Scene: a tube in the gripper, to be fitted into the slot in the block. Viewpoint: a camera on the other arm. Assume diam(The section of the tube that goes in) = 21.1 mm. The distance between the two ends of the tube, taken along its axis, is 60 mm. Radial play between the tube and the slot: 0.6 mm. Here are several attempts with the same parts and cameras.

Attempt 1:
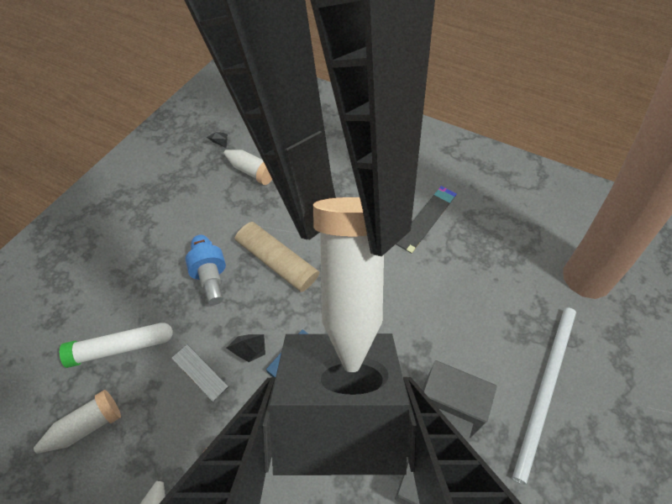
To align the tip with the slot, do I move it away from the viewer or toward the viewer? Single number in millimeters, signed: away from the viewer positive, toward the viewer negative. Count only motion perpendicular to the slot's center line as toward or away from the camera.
0.0
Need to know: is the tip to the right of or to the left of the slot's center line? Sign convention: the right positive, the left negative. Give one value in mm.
0.0
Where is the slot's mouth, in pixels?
(351, 373)
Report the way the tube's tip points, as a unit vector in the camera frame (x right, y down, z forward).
[0.01, 0.96, 0.29]

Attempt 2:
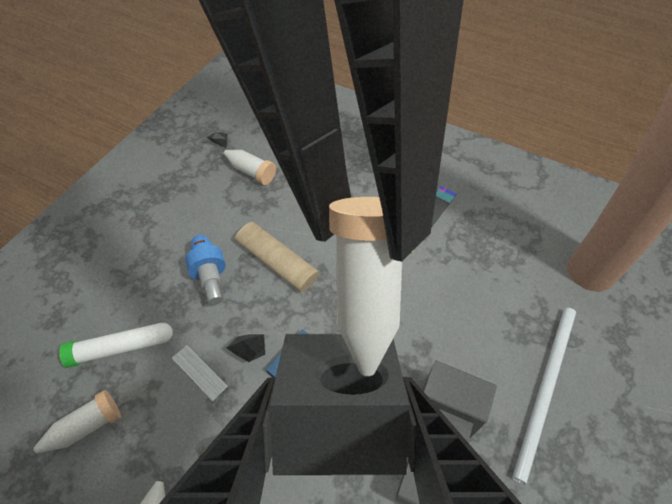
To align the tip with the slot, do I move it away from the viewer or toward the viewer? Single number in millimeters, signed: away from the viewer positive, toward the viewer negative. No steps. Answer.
+3.3
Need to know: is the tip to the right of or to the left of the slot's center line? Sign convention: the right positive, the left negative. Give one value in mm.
+5.5
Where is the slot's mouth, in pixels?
(351, 373)
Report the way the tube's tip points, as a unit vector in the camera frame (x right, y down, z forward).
[0.01, 0.95, 0.33]

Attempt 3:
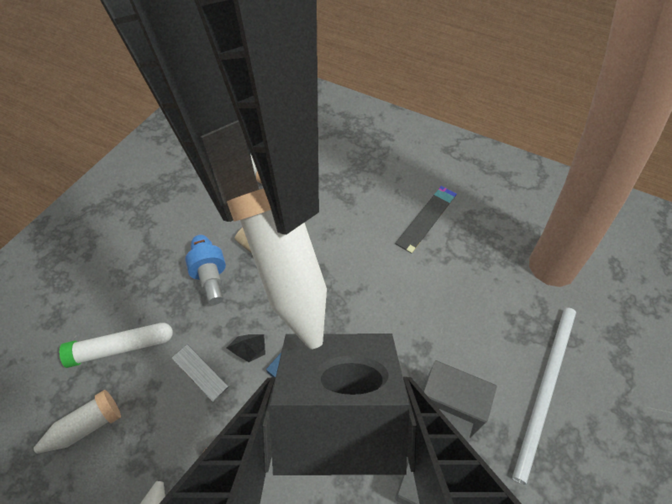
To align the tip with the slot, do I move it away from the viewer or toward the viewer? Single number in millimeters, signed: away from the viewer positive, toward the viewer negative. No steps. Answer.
-6.2
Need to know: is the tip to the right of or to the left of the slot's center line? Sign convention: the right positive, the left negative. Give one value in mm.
-13.0
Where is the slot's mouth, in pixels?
(351, 373)
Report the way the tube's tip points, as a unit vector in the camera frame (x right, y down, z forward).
[0.31, 0.94, 0.14]

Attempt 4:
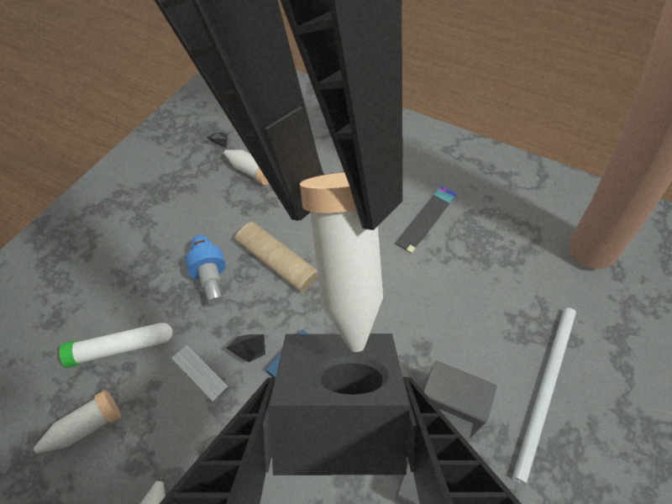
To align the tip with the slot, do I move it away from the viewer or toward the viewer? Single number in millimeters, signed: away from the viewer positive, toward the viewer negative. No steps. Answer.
+1.3
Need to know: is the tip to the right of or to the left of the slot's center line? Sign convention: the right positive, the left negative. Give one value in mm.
+1.7
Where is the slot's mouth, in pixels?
(351, 373)
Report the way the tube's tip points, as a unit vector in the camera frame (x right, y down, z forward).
[0.10, 0.94, 0.32]

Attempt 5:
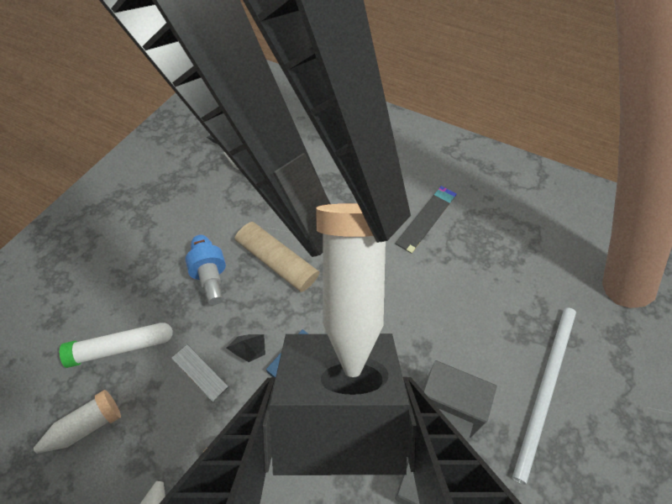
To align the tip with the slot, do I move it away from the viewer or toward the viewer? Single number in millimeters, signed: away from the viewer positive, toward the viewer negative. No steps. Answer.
+0.4
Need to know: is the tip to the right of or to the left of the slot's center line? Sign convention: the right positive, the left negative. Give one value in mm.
+0.3
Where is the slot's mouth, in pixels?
(351, 373)
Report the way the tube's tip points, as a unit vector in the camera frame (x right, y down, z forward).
[0.00, 0.98, 0.22]

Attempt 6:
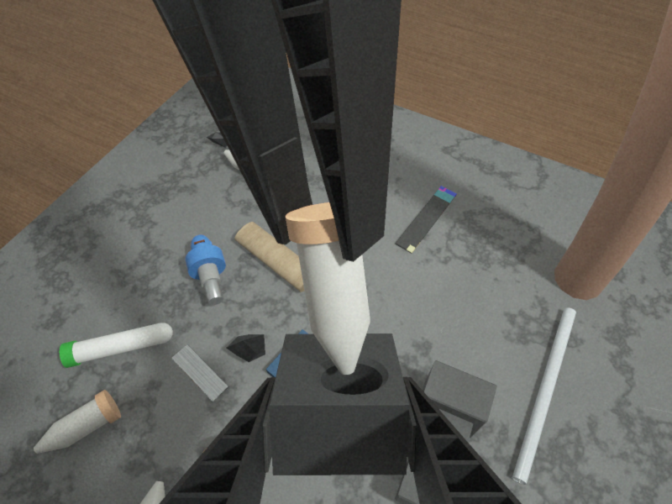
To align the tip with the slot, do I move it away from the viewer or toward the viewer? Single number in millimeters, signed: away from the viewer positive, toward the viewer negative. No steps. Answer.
-1.3
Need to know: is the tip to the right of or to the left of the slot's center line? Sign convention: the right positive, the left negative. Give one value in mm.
-1.7
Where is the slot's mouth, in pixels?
(351, 373)
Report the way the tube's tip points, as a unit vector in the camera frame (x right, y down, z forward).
[0.13, 0.95, 0.29]

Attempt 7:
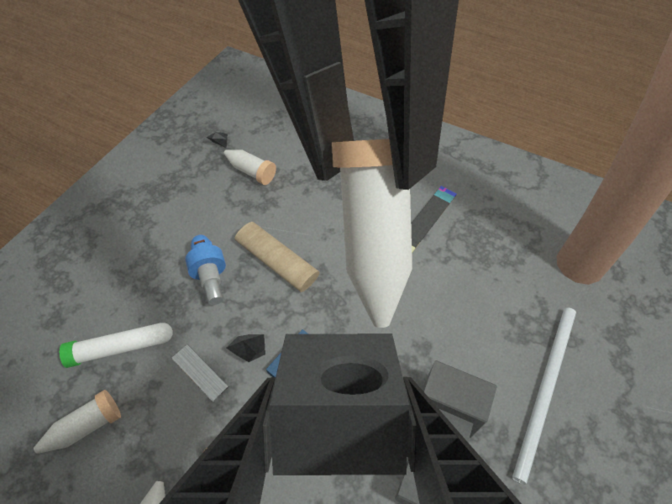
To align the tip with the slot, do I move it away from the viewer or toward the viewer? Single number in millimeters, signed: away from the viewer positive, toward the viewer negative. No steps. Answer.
+7.3
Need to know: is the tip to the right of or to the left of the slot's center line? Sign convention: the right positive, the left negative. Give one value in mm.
+10.0
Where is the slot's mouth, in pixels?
(351, 373)
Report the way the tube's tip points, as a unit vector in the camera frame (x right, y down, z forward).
[0.06, 0.97, 0.22]

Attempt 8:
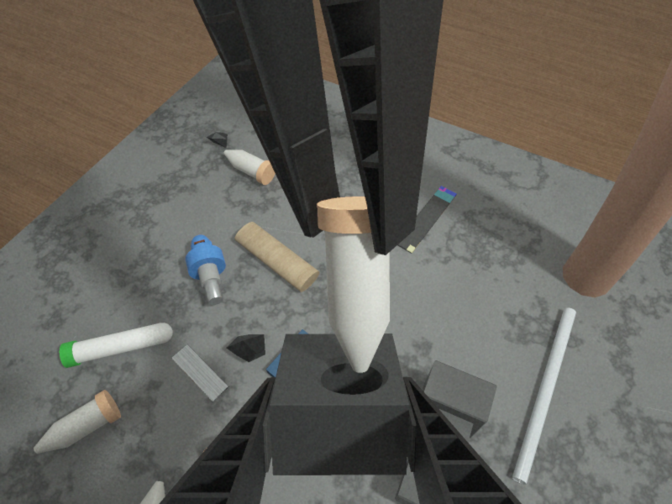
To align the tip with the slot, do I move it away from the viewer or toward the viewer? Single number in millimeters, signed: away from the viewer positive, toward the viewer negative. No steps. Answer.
+1.2
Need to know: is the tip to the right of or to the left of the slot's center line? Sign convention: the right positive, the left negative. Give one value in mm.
+3.1
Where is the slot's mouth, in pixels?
(351, 373)
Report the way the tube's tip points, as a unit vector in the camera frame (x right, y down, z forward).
[0.04, 0.96, 0.26]
